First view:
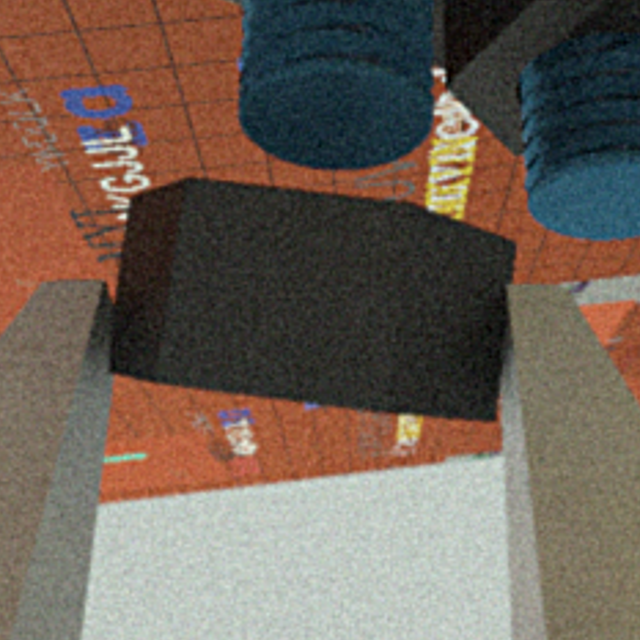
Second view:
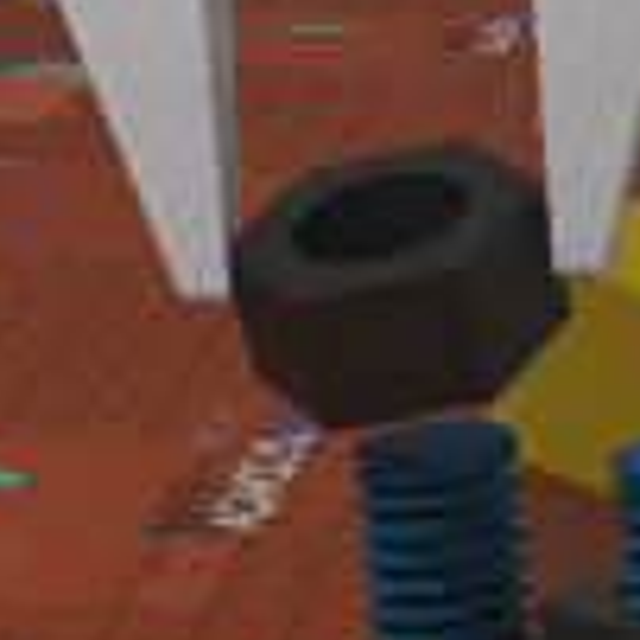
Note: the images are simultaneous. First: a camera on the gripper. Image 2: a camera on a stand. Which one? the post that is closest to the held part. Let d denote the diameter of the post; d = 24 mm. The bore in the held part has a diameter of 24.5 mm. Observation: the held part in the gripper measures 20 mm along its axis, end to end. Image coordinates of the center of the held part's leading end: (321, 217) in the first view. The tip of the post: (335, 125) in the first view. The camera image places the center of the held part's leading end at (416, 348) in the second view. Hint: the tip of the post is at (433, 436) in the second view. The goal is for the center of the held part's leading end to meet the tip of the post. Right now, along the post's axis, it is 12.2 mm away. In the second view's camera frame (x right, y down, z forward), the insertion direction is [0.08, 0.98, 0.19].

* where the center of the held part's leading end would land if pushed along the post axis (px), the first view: (324, 125)

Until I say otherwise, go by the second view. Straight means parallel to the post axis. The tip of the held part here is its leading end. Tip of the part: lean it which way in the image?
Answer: Left

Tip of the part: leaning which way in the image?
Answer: Right
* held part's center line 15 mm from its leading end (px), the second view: (390, 252)
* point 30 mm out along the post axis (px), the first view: (329, 365)
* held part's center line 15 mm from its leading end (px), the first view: (303, 349)

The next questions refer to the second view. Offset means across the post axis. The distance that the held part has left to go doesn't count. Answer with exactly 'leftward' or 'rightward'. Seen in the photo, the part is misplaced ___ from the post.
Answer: leftward

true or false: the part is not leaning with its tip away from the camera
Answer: false

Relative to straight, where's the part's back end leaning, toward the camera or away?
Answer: It's leaning toward the camera.
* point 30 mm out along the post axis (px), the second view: (414, 217)
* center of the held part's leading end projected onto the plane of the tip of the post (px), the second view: (424, 437)

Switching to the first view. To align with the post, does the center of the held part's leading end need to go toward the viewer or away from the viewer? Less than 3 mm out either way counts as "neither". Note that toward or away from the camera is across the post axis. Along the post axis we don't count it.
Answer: neither
